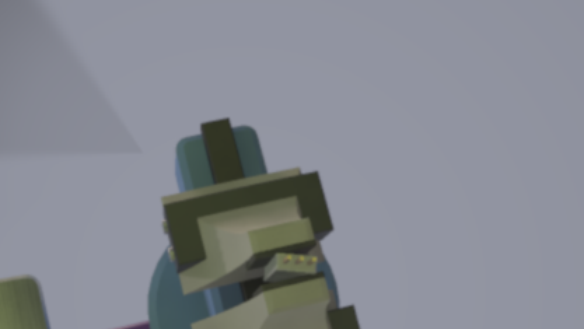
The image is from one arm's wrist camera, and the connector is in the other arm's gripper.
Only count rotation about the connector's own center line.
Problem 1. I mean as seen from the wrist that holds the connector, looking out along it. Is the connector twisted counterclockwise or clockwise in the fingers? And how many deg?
18 degrees counterclockwise
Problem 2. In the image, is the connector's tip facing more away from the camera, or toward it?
Toward
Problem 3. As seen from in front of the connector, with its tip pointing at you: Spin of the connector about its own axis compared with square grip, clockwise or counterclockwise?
Clockwise
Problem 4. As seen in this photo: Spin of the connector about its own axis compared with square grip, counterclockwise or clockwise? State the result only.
Clockwise
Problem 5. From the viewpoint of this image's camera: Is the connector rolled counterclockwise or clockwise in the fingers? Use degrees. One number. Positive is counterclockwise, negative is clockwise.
-18
